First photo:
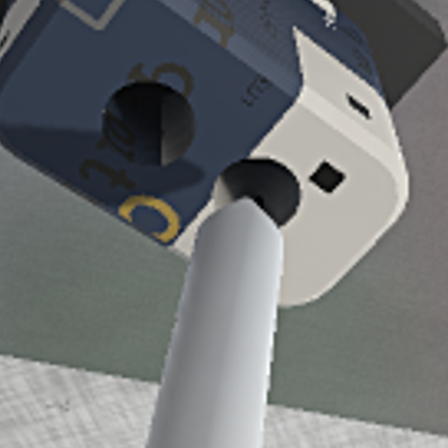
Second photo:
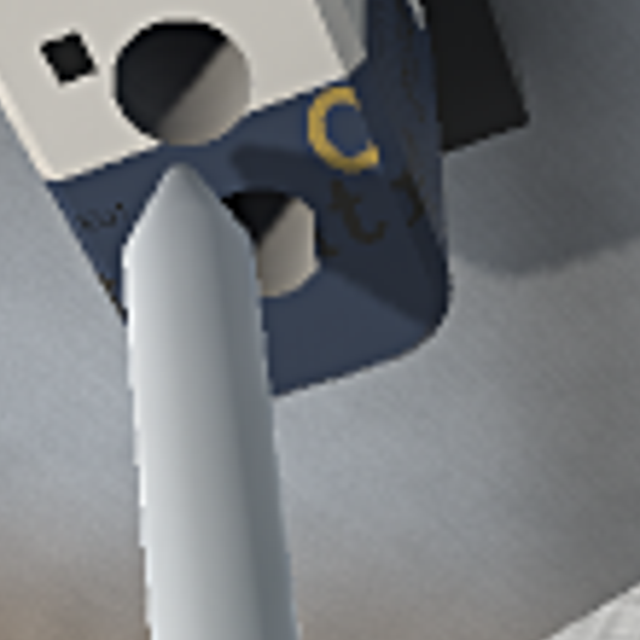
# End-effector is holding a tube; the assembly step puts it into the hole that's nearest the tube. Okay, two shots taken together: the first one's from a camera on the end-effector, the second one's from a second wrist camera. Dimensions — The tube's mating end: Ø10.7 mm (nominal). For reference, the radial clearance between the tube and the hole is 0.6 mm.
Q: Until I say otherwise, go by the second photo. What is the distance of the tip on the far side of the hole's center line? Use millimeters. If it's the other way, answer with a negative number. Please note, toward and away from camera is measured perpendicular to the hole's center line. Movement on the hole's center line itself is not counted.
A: 4

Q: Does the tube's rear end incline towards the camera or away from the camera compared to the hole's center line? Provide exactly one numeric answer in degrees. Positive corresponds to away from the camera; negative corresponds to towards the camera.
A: 6

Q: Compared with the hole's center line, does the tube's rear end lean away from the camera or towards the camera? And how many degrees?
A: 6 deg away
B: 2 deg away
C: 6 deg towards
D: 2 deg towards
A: A
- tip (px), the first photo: [246, 207]
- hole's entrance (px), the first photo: [257, 196]
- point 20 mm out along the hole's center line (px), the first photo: [266, 283]
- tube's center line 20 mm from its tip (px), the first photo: [231, 292]
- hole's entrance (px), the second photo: [182, 84]
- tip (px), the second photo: [180, 177]
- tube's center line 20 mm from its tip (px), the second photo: [197, 351]
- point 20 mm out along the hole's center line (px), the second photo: [175, 228]
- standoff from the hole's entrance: 8 mm
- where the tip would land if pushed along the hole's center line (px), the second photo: [183, 122]
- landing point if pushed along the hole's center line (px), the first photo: [243, 175]

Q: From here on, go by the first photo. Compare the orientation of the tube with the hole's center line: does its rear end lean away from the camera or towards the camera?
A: towards
